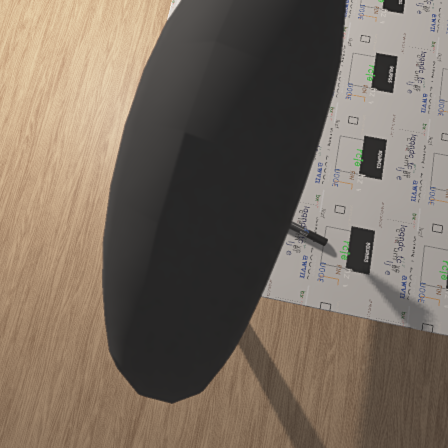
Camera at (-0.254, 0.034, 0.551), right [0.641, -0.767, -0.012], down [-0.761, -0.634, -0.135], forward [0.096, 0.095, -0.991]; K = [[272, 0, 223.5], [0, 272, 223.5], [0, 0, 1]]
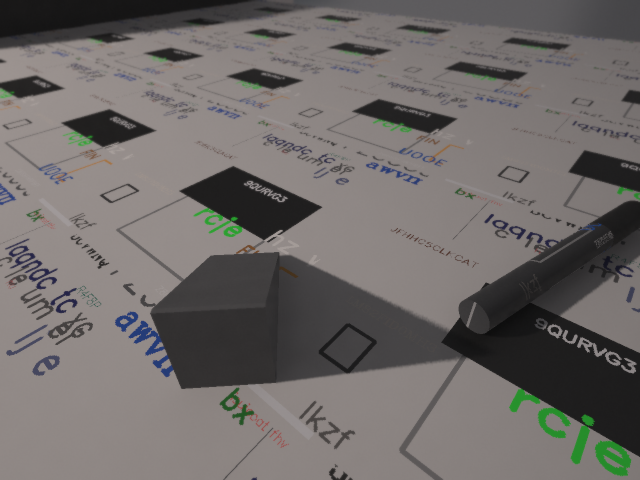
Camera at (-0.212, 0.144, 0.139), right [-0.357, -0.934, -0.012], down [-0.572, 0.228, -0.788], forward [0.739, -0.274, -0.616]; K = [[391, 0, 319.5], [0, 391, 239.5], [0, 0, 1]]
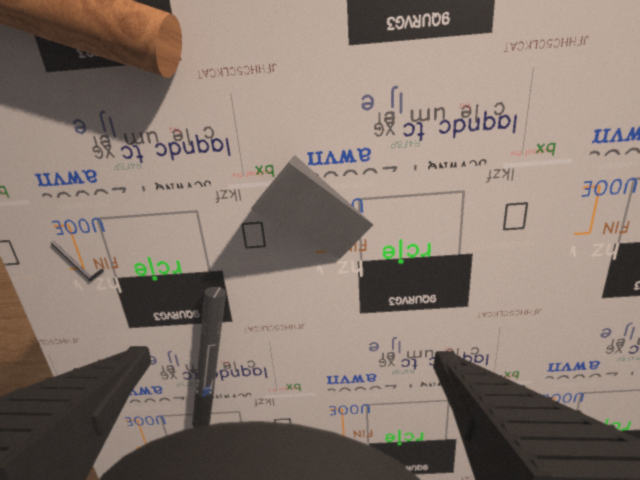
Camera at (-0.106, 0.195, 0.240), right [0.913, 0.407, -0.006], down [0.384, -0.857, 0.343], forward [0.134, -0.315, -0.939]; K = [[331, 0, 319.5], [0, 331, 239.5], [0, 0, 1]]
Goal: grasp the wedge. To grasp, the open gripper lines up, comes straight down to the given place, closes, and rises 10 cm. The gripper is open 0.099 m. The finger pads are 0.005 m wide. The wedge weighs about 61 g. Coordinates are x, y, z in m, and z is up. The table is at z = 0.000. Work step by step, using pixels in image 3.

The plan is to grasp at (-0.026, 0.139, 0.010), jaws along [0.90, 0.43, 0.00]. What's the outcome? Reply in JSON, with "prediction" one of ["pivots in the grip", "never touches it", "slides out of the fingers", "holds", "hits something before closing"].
Open fingertips: (322, 240) and (457, 237)
Their height above the table: 0.010 m
Way in: a finger hits the wedge at (314, 240).
Answer: {"prediction": "hits something before closing"}
